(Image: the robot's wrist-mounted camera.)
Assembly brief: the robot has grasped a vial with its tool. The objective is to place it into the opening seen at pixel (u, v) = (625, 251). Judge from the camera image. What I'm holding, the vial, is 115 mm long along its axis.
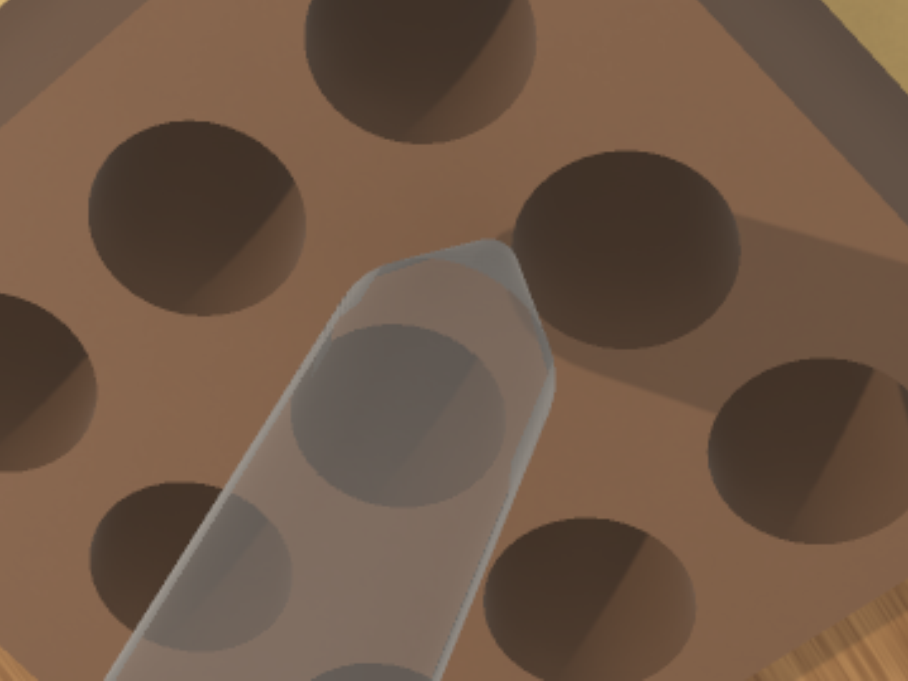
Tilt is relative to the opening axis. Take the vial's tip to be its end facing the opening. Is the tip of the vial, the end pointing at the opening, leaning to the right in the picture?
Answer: Yes
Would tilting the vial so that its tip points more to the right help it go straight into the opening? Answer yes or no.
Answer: no
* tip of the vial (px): (491, 262)
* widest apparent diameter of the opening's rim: 229 px
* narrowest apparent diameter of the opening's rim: 198 px
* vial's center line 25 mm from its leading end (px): (407, 427)
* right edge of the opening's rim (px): (740, 245)
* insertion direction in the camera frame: [0.12, -0.35, 0.93]
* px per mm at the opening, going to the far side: 10.6
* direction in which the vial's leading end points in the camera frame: [0.37, -0.33, 0.87]
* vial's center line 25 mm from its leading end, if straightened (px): (496, 438)
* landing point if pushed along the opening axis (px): (491, 244)
